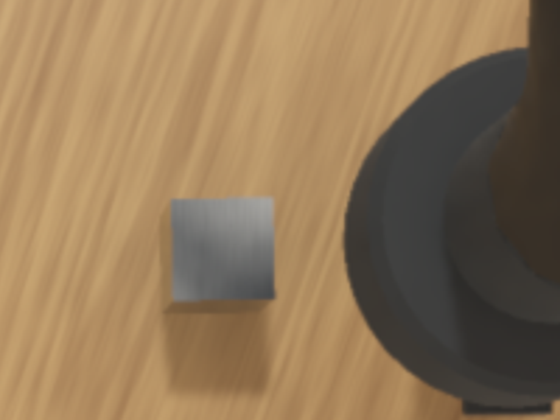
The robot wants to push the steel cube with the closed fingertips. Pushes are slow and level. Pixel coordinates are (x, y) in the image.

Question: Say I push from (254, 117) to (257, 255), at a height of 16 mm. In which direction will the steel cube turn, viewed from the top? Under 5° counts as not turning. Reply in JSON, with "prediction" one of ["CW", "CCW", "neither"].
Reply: {"prediction": "CW"}

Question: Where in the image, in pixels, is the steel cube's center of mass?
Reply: (215, 257)
